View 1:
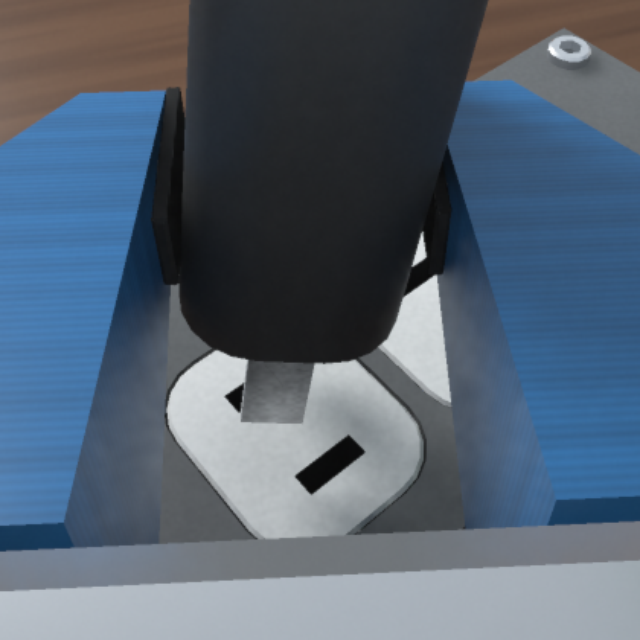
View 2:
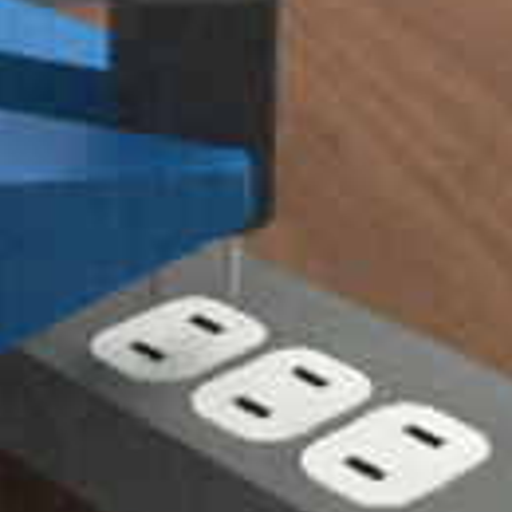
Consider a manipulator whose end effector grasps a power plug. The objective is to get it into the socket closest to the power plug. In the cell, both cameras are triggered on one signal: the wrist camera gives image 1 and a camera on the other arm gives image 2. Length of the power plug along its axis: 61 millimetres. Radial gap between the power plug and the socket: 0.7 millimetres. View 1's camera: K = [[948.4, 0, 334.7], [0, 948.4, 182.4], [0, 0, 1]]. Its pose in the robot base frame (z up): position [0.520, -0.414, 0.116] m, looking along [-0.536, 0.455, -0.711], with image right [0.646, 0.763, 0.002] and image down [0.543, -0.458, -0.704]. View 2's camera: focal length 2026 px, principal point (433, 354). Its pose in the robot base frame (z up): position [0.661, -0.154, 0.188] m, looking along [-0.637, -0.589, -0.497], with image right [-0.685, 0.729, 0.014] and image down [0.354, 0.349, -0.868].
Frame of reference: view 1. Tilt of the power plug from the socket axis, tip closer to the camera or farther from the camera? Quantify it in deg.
closer, 1 degree

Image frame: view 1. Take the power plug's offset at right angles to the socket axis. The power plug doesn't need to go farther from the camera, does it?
No, it doesn't.

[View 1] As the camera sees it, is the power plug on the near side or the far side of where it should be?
the far side

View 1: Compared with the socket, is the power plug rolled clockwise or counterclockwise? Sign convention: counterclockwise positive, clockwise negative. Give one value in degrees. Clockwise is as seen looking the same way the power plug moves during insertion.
-37

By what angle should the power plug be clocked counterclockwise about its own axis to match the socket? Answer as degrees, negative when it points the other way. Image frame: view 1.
37

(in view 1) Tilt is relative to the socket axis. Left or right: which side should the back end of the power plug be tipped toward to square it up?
Left

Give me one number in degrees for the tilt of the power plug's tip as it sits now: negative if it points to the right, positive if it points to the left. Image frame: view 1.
+8°
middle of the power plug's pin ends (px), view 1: (271, 367)
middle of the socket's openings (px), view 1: (293, 423)
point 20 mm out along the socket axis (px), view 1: (287, 313)
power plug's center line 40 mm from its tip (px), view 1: (316, 68)
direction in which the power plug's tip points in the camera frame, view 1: [-0.14, 0.72, 0.68]
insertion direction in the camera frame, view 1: [0.00, 0.70, 0.71]
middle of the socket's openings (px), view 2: (177, 337)
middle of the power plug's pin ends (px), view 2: (194, 296)
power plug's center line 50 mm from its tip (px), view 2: (192, 25)
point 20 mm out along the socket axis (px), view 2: (171, 228)
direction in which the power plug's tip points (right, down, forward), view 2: [-0.07, 0.79, 0.60]
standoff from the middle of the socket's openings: 6.4 mm
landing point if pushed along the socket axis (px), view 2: (195, 330)
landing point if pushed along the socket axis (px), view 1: (273, 399)
